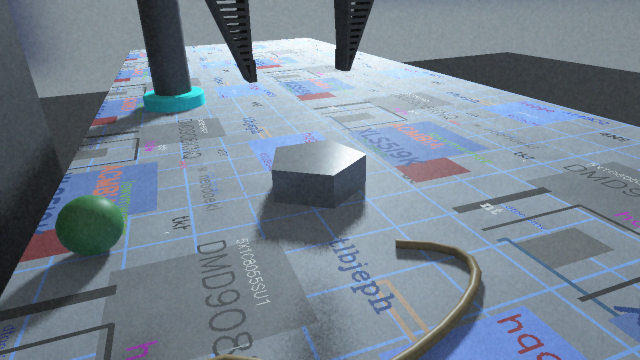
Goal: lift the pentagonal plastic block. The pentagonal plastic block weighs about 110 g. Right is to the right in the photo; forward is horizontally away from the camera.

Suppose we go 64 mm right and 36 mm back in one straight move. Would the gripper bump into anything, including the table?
No
